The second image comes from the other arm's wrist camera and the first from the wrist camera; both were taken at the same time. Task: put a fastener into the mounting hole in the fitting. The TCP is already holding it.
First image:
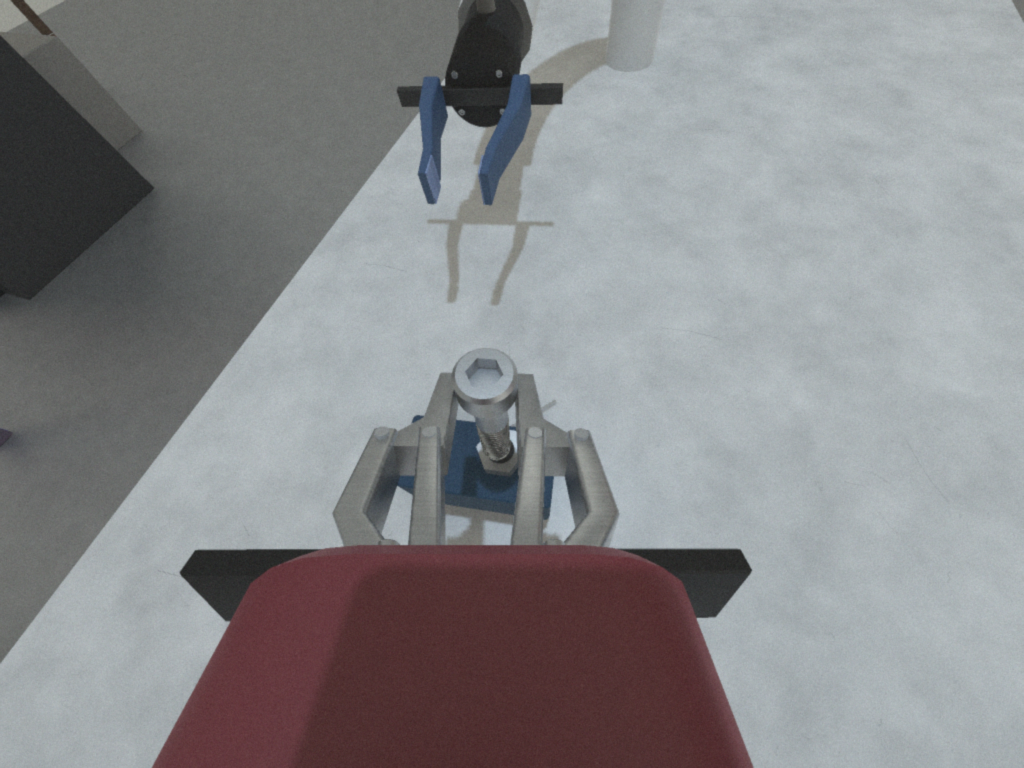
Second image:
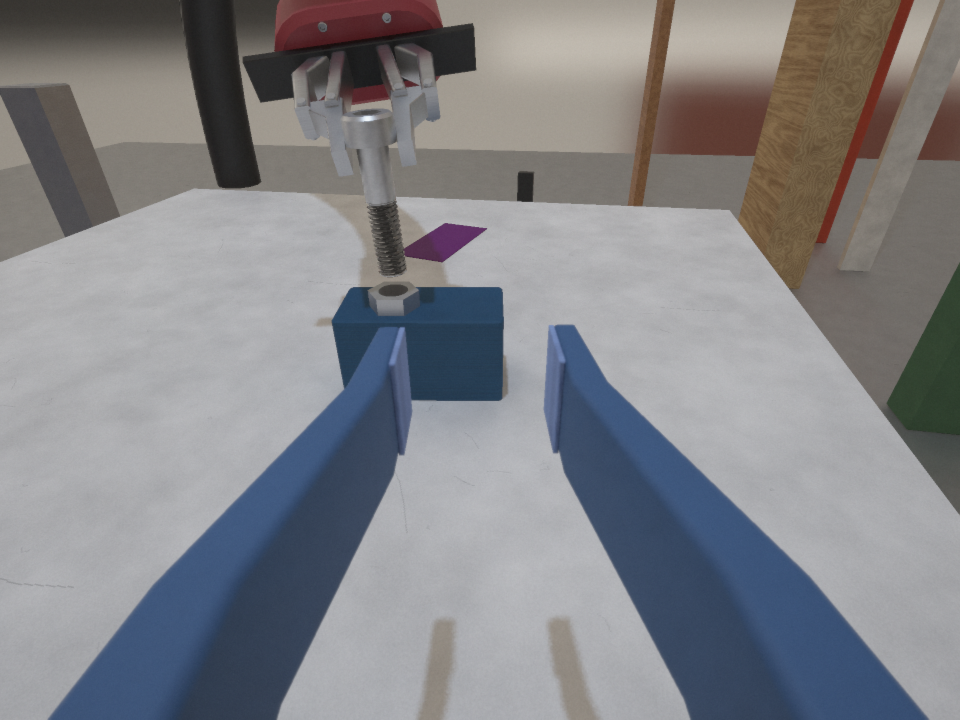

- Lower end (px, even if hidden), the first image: (496, 446)
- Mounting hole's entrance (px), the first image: (500, 449)
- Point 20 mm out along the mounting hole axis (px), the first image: (496, 438)
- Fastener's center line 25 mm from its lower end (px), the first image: (493, 430)
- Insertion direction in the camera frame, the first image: [0.07, 0.45, 0.89]
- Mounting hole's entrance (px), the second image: (393, 290)
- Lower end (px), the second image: (393, 271)
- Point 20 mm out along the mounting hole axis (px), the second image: (389, 256)
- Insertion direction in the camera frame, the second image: [0.01, 0.84, 0.53]
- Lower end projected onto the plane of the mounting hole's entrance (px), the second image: (395, 288)
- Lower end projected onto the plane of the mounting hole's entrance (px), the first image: (498, 452)
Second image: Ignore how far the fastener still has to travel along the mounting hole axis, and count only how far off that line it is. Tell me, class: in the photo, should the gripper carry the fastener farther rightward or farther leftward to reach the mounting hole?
It should carry it farther leftward.
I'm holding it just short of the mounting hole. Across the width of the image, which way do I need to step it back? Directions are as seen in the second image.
To the left.
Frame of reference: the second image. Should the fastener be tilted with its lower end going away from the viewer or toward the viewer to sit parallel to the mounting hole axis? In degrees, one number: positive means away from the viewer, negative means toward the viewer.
-2
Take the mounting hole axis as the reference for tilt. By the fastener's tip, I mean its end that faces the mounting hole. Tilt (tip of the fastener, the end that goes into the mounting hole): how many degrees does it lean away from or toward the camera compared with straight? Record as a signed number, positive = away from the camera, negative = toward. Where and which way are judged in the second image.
2°
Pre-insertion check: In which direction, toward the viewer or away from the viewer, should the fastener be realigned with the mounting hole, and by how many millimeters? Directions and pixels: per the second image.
Toward the viewer, 1.6 mm
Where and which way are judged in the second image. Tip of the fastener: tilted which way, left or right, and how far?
3° to the right
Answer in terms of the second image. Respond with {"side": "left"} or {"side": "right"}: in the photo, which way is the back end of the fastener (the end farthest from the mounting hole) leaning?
{"side": "left"}
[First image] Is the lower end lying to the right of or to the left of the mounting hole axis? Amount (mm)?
1.5 mm left
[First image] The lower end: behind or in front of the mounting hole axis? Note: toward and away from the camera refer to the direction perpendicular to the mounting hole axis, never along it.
In front
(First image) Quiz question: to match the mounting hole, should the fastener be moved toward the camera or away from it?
Away from it
